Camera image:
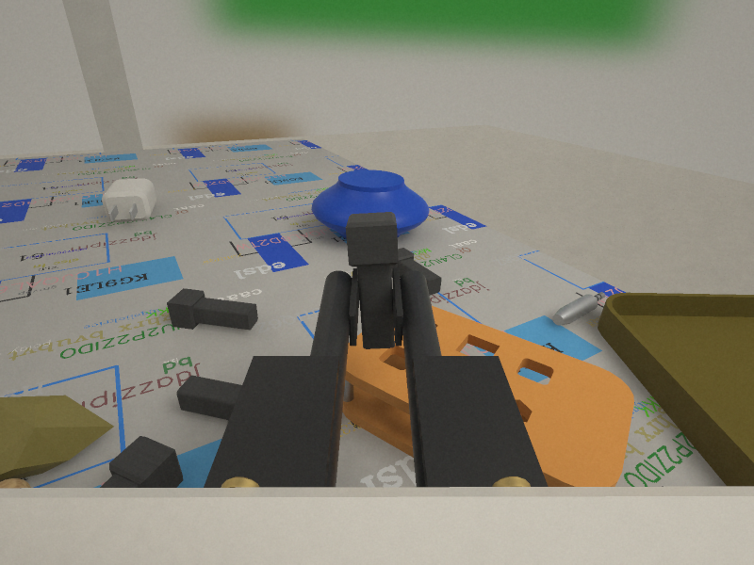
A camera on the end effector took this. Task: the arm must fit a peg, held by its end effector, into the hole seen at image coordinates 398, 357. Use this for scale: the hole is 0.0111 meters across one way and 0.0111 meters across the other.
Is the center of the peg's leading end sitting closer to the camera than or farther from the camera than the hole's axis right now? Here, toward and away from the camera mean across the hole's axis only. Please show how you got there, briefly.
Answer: Leading end at (378, 340), hole at (398, 357)
Gap along the axis ≈ 17.1 mm
Pushed straight in, it lands at (376, 381)
Its miss has a component of 26.1 px closer to the camera
Scale that way ≈ 1.92 px/mm
Offset = 26.1 / 1.92 = 13.6 mm
So: Closer
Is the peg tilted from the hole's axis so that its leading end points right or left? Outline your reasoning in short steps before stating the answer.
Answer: Leading end at (378, 340)
30 mm back along its center line: (373, 249)
If it were straight, that would be at (383, 254)
The difference has a component of 10.7 px left
At about 3.52 px/mm, that's 10.7 / 3.52 = 3.0 mm
Its top leans asin(3.0 / 30) = 6° that way, so its leading end points right
So: Right
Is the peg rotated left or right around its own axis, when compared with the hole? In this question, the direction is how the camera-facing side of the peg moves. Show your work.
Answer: Across its leading end, its midline runs from (363, 341) to (394, 340)
Matched to the hole, that would run from (366, 337) to (392, 344)
So it's rolled about 34° right
So: Right
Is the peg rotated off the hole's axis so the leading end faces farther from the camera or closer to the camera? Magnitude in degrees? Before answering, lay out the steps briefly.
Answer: Leading end at (378, 340)
30 mm back along its center line: (373, 249)
If it were straight, that would be at (383, 254)
The difference has a component of 6.0 px farther from the camera
At about 1.5 px/mm, that's 6.0 / 1.5 = 4.0 mm
Its top leans asin(4.0 / 30) = 8° that way, so its leading end points closer to the camera
So: 8 degrees closer
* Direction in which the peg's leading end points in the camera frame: [0.06, 0.93, 0.36]
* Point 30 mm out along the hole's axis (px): (403, 285)
